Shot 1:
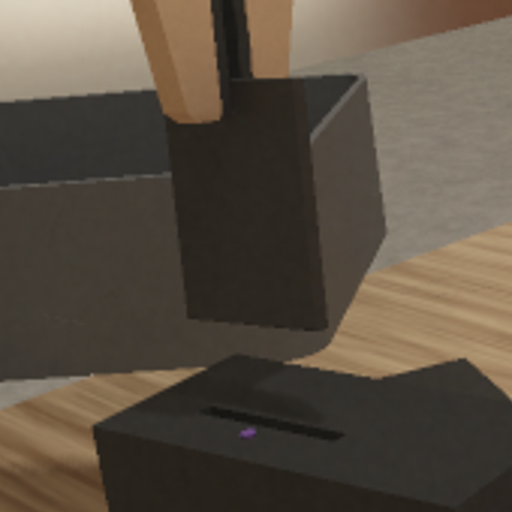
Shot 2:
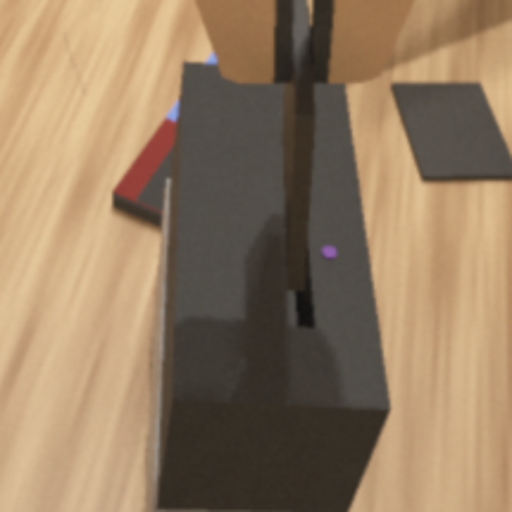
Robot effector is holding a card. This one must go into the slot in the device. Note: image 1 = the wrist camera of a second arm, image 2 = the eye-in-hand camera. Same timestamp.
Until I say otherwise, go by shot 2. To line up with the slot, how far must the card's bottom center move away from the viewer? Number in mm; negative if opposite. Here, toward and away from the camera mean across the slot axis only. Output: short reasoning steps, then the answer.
Shot 2: bottom at (292, 210), slot at (300, 251)
Shot 1: bottom at (255, 323), slot at (269, 423)
Let g be the gap along the axis, d the offset away from shot 2's camera, and s the offset to the right in shot 2
s ≈ -2.3 mm
In shot 2 it looks 4.8 mm out along the axis: 0.62 g + 0.78 d + 0.01 s = 4.8
In shot 1 it looks 13.1 mm out along the axis: 0.92 g - 0.34 d - 0.18 s = 13.1
Solving: g = 12.4 mm, d = -3.7 mm
=> 3.7

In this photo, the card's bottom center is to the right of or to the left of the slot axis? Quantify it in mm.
left, 2.3 mm

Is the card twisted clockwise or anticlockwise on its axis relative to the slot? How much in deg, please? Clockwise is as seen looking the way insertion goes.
clockwise, 1°

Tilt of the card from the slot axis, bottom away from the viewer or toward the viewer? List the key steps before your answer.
Bottom at (292, 210)
30 mm back along its center line: (300, 46)
If it were straight, that would be at (333, 37)
The difference has a component of 14.7 px toward the viewer
At about 5.86 px/mm, that's 14.7 / 5.86 = 2.5 mm
Its top leans asin(2.5 / 30) = 5° that way, so its bottom points away from the viewer
=> away
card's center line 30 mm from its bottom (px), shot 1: (231, 95)
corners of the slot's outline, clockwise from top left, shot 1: (196, 413), (210, 405), (347, 433), (334, 441)
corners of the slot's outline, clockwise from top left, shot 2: (286, 184), (303, 185), (315, 328), (296, 327)
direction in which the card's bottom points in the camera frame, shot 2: [0.00, 0.72, 0.69]
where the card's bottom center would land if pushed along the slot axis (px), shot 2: (279, 268)
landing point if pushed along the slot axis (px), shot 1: (270, 410)

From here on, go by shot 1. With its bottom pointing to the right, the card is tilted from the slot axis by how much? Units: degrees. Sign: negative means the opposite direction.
-3

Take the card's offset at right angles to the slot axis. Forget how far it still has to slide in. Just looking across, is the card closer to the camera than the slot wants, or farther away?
farther away

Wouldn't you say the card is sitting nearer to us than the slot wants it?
No
